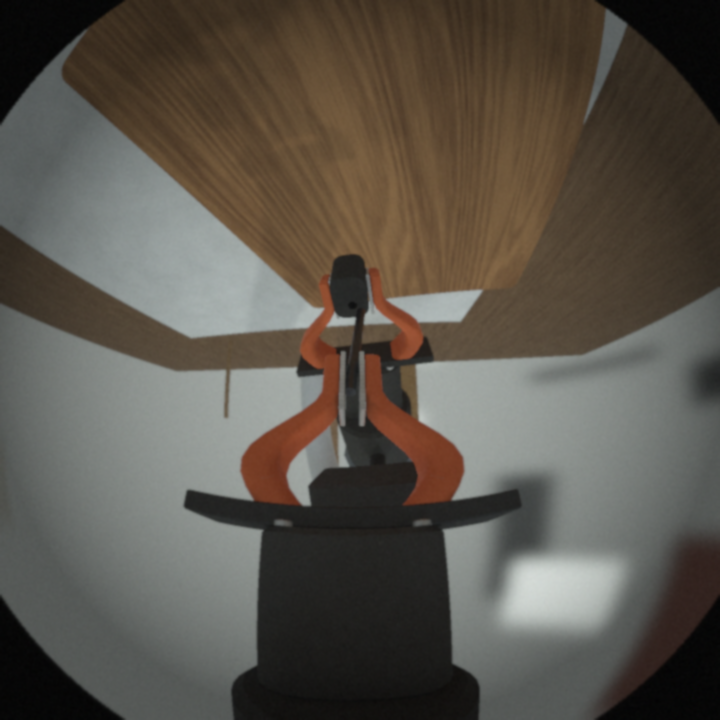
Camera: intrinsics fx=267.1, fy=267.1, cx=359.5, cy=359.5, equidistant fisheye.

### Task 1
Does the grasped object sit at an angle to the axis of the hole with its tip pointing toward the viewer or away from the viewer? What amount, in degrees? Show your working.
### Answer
If it were straight, the grasped object would be seen about 38° from end-on
It's seen about 30° from end-on
Its tail end leans 38 - 30 = 8° toward the viewer, so its tip points away from the viewer
Final answer: away, 8°

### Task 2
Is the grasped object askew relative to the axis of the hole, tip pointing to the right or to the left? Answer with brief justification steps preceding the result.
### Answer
Tip at (361, 311)
50 mm back along its center line: (351, 377)
If it were straight, that would be at (363, 390)
The difference has a component of 11.5 px to the left
At about 2.61 px/mm, that's 11.5 / 2.61 = 4.4 mm
Its tail end leans asin(4.4 / 50) = 5° that way, so its tip points to the right
Final answer: right

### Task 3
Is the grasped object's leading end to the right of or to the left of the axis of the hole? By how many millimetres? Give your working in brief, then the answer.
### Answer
Tip at (361, 311), hole at (352, 305)
Gap along the axis ≈ 5.2 mm
Pushed straight in, it lands at (360, 305)
Its miss has a component of 8.0 px to the right
Scale that way ≈ 1.86 px/mm
Offset = 8.0 / 1.86 = 4.3 mm
Final answer: right, 4.3 mm
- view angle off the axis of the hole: 36°
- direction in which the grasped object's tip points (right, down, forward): [0.07, -0.64, 0.76]
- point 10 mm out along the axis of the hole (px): (352, 317)
